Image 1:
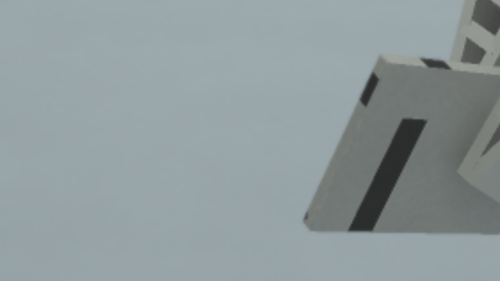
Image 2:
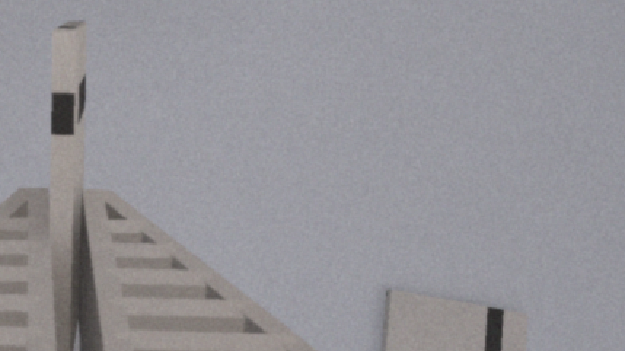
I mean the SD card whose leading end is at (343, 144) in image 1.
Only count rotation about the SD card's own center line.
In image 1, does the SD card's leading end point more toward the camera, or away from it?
toward
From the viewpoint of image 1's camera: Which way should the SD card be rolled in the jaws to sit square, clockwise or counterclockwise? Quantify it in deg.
counterclockwise, 6°
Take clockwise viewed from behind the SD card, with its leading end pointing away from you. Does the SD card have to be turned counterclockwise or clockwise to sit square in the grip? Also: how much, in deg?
clockwise, 6°
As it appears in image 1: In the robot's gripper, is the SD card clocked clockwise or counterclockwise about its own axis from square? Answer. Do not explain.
clockwise
